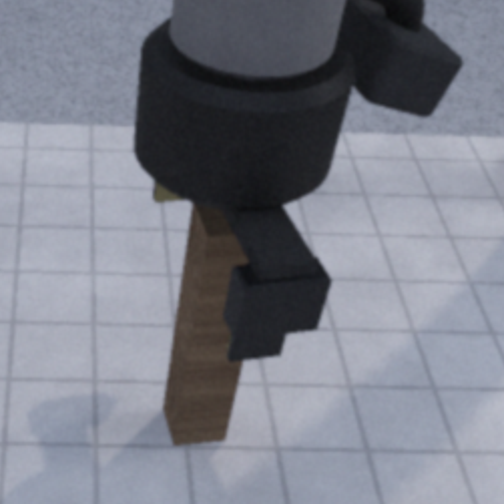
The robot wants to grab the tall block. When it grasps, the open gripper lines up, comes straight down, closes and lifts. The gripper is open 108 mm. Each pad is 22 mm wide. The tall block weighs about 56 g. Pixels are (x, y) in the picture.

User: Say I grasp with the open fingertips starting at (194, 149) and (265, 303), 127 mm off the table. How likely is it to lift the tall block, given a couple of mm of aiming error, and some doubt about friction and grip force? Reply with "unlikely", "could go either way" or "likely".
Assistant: could go either way
